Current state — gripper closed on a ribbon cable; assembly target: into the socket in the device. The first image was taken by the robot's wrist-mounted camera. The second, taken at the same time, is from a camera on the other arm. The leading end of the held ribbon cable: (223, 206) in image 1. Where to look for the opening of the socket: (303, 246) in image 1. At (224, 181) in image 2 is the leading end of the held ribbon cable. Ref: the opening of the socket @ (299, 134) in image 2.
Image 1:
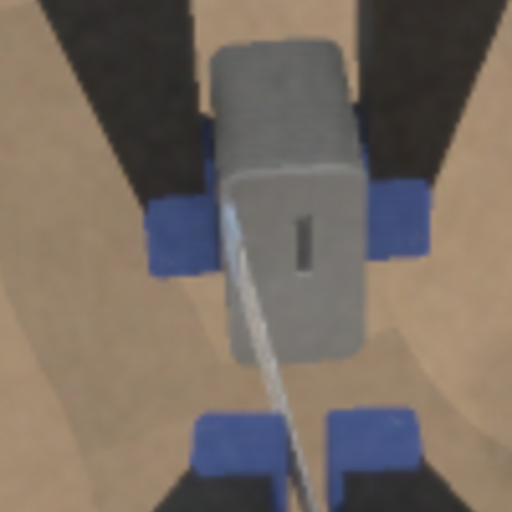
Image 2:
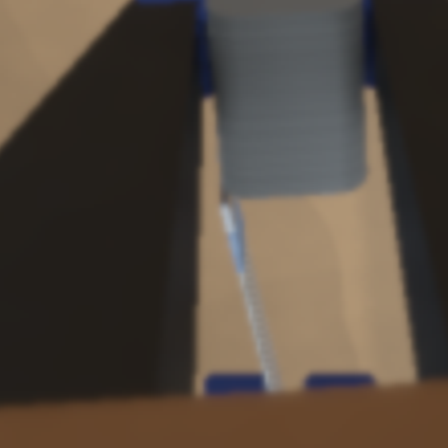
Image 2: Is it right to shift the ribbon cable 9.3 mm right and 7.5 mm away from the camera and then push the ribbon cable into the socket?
No. Tilt the ribbon cable's rear end 8 deg left, pivoting on its leading end. Then make that move, and slide it straight in.
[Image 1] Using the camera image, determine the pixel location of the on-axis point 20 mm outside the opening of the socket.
(320, 373)
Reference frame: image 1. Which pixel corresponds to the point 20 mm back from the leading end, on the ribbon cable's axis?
(259, 333)
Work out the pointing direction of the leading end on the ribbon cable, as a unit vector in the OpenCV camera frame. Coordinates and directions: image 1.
[-0.23, -0.65, 0.72]
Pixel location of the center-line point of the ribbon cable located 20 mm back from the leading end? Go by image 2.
(256, 311)
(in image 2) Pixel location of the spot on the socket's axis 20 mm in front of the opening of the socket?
(307, 265)
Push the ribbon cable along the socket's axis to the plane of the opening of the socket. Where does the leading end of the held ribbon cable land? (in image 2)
(224, 179)
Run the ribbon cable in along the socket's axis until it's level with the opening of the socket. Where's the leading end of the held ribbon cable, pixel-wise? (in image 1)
(223, 204)
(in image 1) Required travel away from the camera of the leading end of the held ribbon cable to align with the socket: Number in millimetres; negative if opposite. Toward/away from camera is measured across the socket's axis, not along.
+8.1
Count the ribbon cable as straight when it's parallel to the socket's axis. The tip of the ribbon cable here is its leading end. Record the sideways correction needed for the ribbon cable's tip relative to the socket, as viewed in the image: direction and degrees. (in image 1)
Right, 8°
